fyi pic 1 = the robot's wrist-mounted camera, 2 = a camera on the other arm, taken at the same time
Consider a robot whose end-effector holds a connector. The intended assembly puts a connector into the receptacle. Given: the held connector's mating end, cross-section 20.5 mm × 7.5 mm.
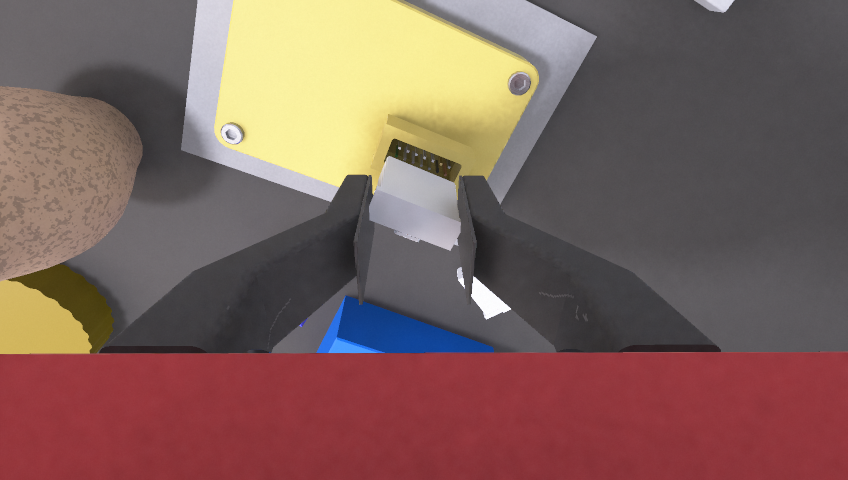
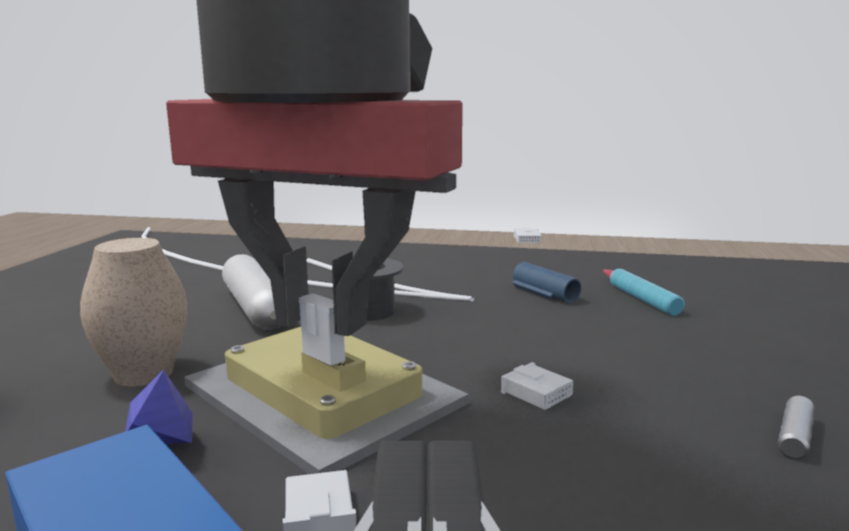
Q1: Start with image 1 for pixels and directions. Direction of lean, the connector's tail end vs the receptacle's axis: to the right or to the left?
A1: Left
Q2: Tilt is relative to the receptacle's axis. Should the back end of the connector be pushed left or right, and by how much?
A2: Right, 2°
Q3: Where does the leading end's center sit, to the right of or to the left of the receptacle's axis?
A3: Left
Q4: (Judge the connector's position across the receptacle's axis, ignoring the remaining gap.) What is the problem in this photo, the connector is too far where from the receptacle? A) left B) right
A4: A
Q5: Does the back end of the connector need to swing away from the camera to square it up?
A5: Yes
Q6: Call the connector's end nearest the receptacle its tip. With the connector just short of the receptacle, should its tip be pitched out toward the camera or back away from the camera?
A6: Out toward the camera
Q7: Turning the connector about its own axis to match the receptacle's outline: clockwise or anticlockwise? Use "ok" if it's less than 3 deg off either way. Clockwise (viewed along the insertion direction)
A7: ok
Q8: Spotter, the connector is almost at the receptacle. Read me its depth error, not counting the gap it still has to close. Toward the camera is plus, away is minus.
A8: -4.4 mm
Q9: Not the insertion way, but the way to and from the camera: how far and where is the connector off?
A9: 4.4 mm too far from the camera
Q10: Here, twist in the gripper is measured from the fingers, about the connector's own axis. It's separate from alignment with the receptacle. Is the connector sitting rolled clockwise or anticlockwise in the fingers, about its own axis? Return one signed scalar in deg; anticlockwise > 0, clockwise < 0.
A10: -23
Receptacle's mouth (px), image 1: (423, 163)
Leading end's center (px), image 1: (417, 180)
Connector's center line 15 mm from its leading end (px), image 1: (415, 204)
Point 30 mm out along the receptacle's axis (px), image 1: (424, 217)
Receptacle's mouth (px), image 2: (332, 356)
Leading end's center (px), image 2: (323, 356)
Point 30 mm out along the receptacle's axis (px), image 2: (329, 288)
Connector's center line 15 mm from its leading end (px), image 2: (321, 322)
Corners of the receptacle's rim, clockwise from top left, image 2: (310, 352), (325, 346), (355, 361), (340, 366)
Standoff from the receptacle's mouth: 0.0014 m
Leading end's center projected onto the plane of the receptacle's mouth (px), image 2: (323, 360)
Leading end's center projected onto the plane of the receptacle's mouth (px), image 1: (417, 178)
